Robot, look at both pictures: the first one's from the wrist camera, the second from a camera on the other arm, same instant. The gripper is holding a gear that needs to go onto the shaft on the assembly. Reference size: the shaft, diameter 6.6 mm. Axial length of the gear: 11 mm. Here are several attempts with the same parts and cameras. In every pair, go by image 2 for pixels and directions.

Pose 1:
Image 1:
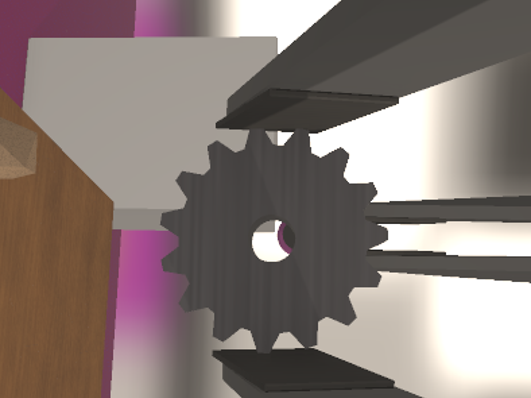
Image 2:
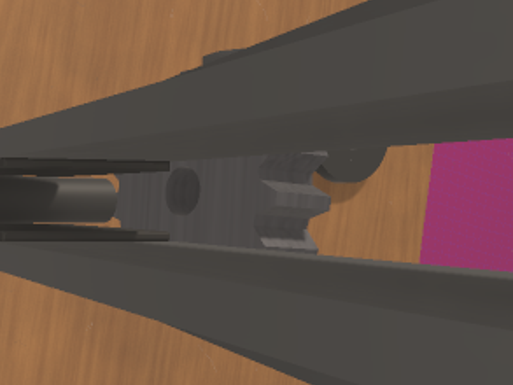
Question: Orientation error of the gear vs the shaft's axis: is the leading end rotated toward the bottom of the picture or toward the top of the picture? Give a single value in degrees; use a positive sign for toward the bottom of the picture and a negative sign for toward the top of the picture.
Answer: -4
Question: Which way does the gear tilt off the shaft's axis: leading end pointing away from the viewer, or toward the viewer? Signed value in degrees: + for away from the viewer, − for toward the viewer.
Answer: 0
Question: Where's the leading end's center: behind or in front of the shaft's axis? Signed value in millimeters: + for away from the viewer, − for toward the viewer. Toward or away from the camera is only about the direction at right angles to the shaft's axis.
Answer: 4.5

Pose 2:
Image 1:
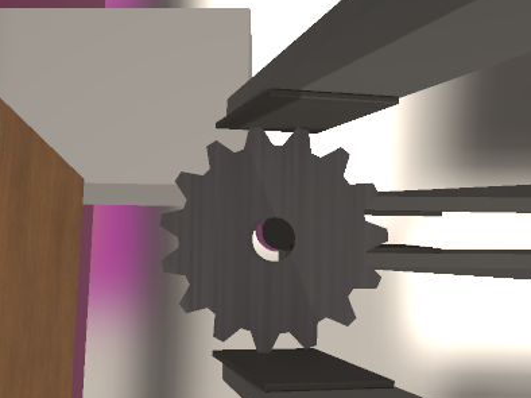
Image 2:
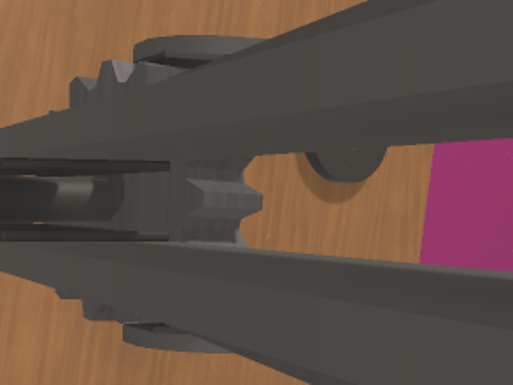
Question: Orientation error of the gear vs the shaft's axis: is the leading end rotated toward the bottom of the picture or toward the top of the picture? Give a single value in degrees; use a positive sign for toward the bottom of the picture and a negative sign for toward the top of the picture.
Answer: -2
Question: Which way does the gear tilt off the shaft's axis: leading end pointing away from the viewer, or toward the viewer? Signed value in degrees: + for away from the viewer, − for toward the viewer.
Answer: -3
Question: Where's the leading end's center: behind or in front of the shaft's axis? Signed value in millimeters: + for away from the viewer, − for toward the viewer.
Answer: 1.0

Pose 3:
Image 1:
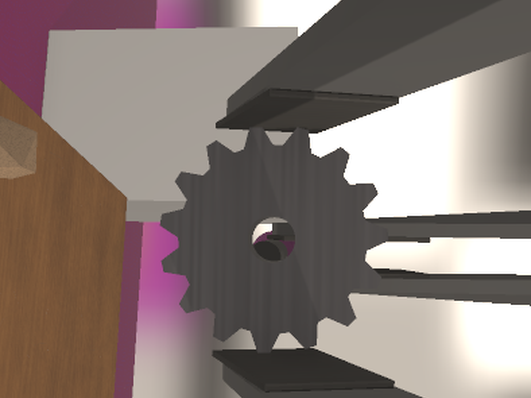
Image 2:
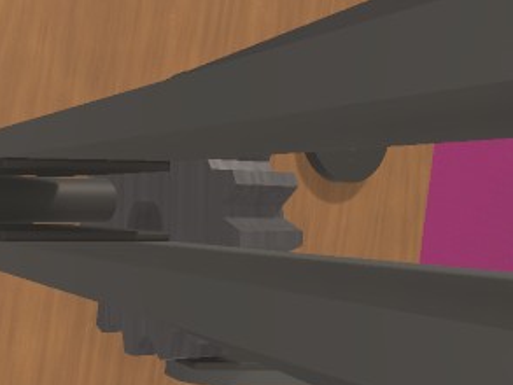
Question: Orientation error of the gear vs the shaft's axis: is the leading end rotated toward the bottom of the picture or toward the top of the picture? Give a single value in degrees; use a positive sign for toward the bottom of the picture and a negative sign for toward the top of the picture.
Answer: -1
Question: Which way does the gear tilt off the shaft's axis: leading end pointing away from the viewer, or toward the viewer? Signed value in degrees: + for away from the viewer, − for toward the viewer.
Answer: 1
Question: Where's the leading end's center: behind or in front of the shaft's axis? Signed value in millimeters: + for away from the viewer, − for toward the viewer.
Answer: -2.3
